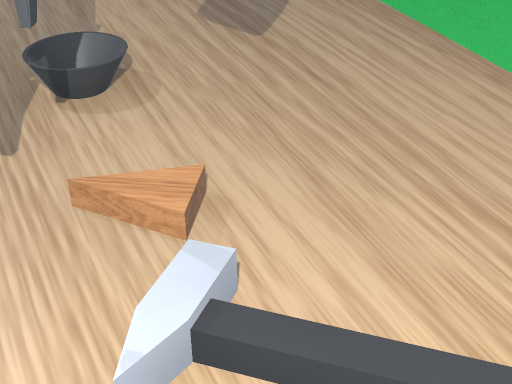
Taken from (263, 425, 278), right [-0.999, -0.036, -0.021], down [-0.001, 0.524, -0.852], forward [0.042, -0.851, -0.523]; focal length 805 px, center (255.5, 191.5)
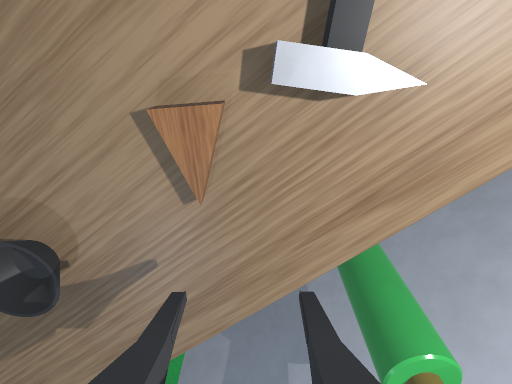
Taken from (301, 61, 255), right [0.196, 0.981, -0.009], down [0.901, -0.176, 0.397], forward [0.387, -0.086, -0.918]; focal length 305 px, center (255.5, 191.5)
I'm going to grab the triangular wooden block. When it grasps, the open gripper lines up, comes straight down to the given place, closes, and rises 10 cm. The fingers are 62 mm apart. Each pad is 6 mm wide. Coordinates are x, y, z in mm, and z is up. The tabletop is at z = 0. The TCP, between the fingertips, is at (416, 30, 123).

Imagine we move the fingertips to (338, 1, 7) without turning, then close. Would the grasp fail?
No.
